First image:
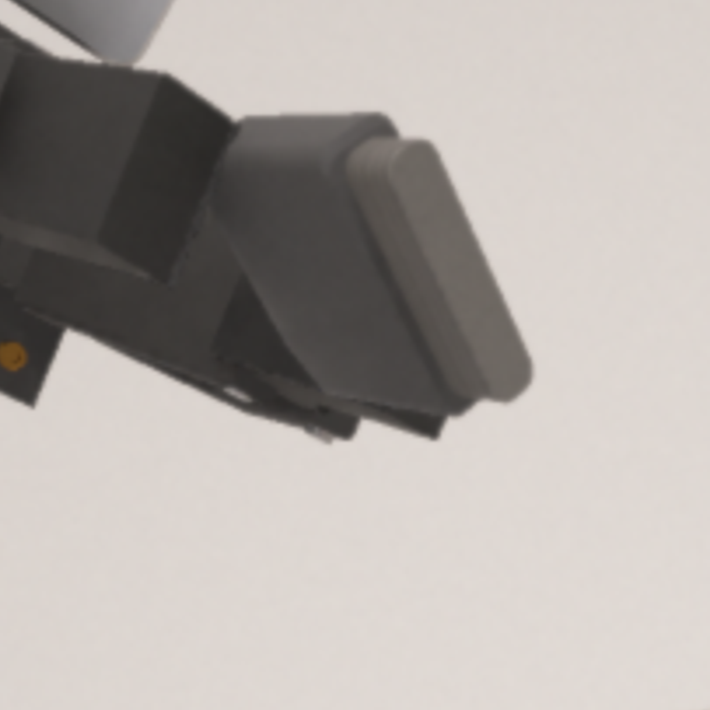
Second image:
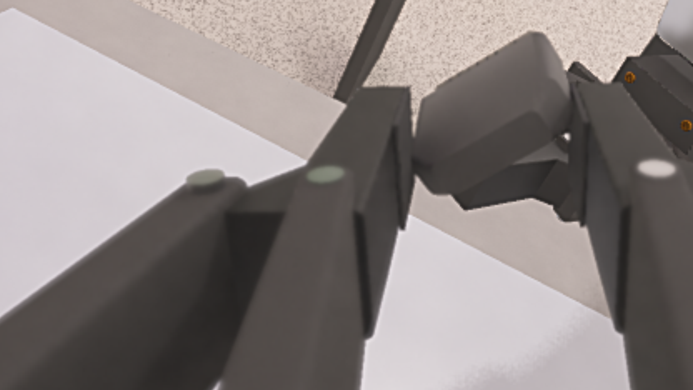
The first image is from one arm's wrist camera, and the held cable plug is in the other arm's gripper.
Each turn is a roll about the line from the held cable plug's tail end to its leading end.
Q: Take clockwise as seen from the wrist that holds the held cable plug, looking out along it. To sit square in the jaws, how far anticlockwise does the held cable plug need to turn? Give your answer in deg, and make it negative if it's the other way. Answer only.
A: -31.3
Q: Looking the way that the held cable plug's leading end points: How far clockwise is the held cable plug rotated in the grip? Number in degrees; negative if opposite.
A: -31.3
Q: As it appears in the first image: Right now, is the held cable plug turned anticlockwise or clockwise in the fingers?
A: clockwise
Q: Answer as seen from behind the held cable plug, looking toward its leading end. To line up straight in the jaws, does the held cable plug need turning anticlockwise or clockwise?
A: clockwise
